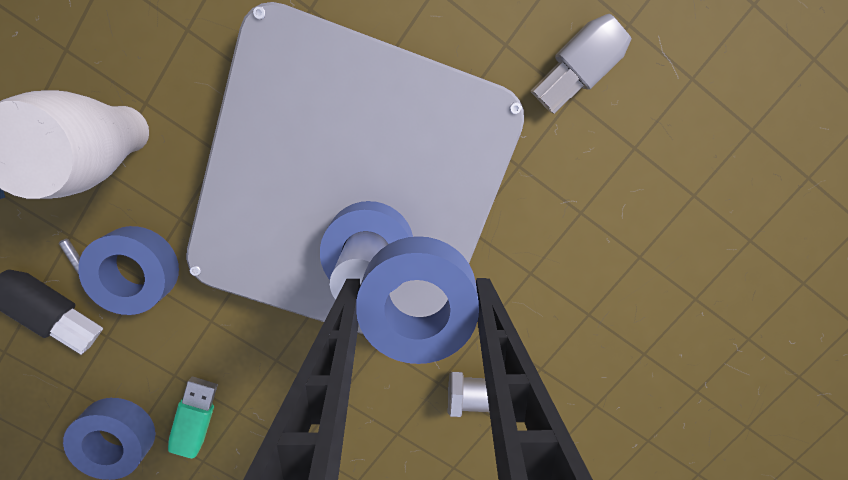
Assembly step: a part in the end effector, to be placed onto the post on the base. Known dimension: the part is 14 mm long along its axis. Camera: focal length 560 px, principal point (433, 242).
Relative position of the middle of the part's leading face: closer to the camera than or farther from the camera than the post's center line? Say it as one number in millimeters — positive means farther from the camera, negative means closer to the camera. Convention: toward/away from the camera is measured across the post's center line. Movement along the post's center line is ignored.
-5.2
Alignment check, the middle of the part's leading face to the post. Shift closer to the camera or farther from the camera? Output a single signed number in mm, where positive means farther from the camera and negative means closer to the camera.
5.2
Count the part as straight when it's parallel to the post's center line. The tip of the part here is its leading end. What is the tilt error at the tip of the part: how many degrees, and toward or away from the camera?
2° toward the camera
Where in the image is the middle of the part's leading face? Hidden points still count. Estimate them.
(419, 289)
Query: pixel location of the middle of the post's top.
(357, 284)
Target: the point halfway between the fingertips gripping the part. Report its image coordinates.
(418, 290)
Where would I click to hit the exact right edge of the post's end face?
(384, 289)
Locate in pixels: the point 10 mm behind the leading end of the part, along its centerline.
(417, 304)
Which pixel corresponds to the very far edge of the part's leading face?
(409, 338)
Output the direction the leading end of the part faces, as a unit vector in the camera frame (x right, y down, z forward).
[0.01, -0.34, 0.94]
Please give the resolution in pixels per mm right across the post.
3.2
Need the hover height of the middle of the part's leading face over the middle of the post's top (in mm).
8.7 mm
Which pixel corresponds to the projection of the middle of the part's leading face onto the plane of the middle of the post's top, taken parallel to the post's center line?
(419, 279)
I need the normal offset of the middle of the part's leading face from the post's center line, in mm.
19.5 mm
